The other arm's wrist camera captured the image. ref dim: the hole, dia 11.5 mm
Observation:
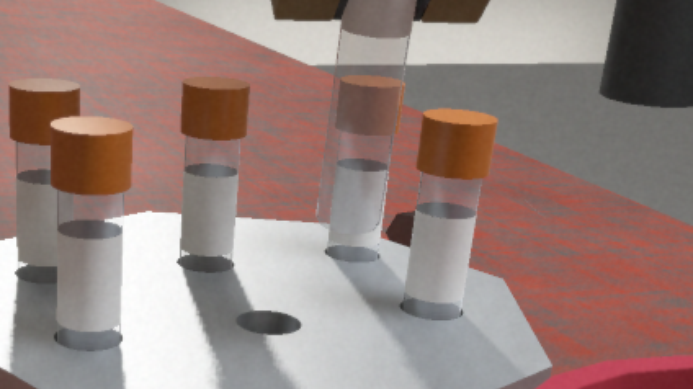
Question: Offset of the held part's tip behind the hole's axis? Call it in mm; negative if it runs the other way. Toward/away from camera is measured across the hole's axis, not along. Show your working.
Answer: Tip at x=347, y=223, hole at x=268, y=322
Gap along the axis ≈ 20.0 mm
Pushed straight in, it lands at x=334, y=336
Its miss has a component of 8.2 px toward the viewer
Scale that way ≈ 2.14 px/mm
Offset = 8.2 / 2.14 = 3.8 mm
Final answer: -3.8
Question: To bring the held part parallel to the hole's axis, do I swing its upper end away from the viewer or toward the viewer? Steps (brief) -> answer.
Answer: If it were straight, the held part would be seen about 74° from end-on
It's seen about 69° from end-on
Its upper end leans 74 - 69 = 5° toward the viewer, so its tip points away from the viewer
Final answer: Away
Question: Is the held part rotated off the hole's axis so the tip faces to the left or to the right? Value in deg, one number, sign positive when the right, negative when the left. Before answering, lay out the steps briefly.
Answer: Tip at x=347, y=223
30 mm back along its center line: x=374, y=34
If it were straight, that would be at x=369, y=31
The difference has a component of 5.4 px to the right
At about 6.71 px/mm, that's 5.4 / 6.71 = 0.8 mm
Its upper end leans asin(0.8 / 30) = 2° that way, so its tip points to the left
Final answer: -2
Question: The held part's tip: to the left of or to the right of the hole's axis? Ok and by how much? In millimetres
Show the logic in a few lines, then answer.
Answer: Tip at x=347, y=223, hole at x=268, y=322
Gap along the axis ≈ 20.0 mm
Pushed straight in, it lands at x=334, y=336
Its miss has a component of 66.8 px to the right
Scale that way ≈ 5.84 px/mm
Offset = 66.8 / 5.84 = 11.4 mm
Final answer: Right, 11.4 mm
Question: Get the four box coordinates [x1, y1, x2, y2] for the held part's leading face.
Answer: [318, 212, 376, 234]
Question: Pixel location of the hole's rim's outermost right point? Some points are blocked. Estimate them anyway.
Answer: x=301, y=325
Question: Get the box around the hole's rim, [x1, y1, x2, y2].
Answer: [235, 310, 301, 334]
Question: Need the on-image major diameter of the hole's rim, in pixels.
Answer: 66 px
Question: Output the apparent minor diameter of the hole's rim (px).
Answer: 24 px
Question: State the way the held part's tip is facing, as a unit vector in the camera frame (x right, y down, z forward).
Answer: [-0.07, 0.86, 0.51]
